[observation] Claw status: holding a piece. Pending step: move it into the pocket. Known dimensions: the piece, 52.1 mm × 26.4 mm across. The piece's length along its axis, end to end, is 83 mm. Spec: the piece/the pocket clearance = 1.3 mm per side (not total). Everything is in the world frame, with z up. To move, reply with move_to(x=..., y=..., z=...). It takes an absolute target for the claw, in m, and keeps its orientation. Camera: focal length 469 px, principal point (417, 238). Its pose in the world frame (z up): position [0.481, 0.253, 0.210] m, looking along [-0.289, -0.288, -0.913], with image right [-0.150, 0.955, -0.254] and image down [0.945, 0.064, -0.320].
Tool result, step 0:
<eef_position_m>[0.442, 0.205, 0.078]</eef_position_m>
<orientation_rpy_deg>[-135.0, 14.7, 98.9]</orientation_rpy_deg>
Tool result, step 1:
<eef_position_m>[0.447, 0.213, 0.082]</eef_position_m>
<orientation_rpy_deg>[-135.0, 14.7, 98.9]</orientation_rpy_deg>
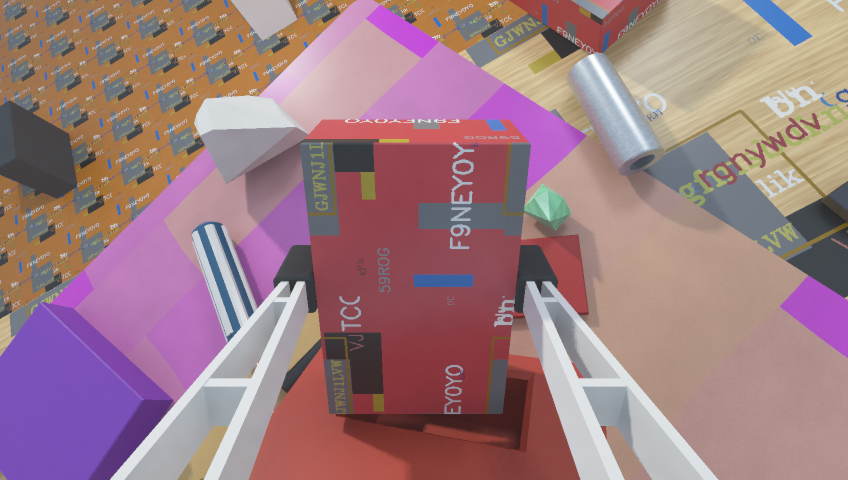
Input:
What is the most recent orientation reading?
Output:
[-135.0, 14.7, 98.9]

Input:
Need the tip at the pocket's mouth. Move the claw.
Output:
move_to(x=0.449, y=0.220, z=0.080)

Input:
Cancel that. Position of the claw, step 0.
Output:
[0.442, 0.205, 0.078]

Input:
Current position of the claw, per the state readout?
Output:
[0.447, 0.213, 0.082]
